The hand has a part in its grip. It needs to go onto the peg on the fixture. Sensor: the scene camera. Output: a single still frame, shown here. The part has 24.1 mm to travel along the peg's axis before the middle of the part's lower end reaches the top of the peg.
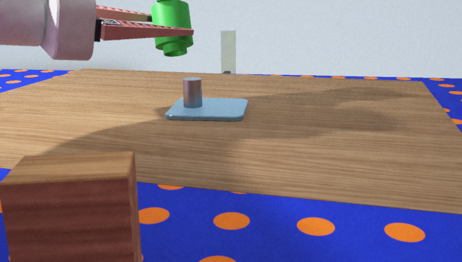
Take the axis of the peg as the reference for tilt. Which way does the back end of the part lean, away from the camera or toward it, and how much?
Away from the camera, 21 degrees.
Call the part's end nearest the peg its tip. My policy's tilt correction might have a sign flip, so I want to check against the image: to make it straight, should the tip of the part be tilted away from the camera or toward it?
The tip should be tilted away from the camera.
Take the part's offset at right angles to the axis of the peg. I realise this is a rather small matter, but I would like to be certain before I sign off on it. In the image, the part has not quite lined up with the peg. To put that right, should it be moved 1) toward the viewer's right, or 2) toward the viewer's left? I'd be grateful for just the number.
1
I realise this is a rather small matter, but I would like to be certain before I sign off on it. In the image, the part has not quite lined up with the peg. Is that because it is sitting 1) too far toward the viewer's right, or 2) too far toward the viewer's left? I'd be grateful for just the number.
2
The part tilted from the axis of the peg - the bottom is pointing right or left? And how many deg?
5° right
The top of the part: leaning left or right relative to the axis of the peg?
left
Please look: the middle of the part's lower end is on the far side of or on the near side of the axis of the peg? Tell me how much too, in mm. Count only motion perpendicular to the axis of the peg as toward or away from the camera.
Hard to tell from this view: probably between 9 mm to the near side and 14 mm to the far side. I'd look again from closer, or from another side.
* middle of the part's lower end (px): (175, 53)
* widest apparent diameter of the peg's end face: 19 px
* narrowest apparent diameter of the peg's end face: 3 px
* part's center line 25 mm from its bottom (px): (172, 29)
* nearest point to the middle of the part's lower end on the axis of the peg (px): (191, 54)
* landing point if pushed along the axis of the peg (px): (176, 77)
